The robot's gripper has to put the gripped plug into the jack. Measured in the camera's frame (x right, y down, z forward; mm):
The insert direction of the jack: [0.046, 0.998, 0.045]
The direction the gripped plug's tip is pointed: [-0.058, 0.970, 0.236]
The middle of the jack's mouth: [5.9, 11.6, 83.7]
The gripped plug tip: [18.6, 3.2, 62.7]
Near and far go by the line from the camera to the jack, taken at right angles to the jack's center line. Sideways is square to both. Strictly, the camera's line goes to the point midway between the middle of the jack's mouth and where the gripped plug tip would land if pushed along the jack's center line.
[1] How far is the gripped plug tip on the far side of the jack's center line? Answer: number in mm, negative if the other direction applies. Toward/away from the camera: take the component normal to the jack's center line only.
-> -18.2
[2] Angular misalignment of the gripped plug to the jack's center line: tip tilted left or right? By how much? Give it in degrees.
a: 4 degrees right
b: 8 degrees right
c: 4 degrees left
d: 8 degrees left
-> d
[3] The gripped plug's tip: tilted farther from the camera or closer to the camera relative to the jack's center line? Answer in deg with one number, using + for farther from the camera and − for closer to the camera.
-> 10
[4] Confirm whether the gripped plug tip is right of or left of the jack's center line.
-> Right
